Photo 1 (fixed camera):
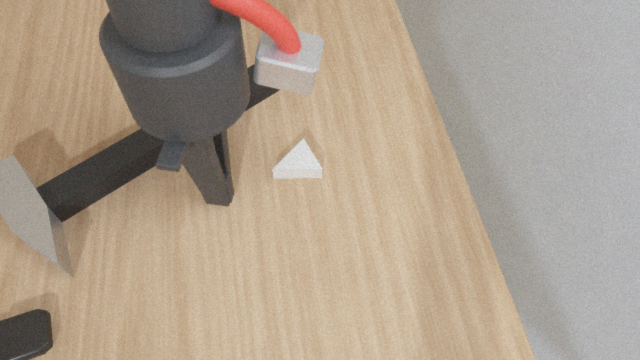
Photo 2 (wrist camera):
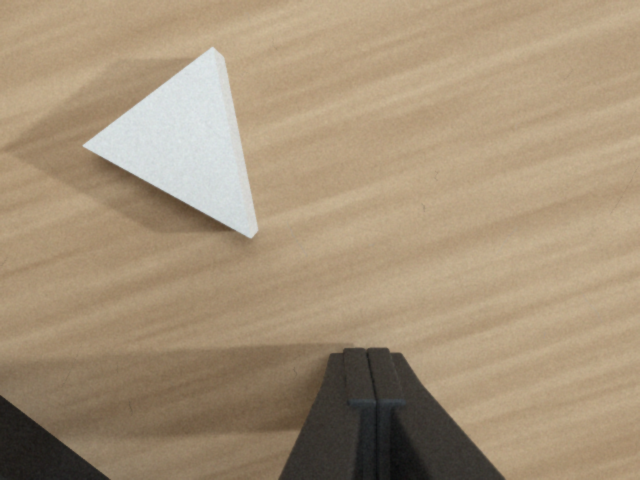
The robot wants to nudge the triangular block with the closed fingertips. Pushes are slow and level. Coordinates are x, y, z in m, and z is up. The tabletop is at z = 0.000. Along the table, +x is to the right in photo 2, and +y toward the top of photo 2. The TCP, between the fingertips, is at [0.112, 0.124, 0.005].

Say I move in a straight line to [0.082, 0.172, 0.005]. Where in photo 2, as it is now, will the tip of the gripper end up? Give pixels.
[250, 207]

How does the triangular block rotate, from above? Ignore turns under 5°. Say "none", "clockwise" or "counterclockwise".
none

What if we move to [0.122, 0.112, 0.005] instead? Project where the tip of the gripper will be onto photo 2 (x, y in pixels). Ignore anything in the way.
[405, 434]

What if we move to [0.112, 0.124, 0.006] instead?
[366, 393]

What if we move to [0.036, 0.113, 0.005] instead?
[80, 427]
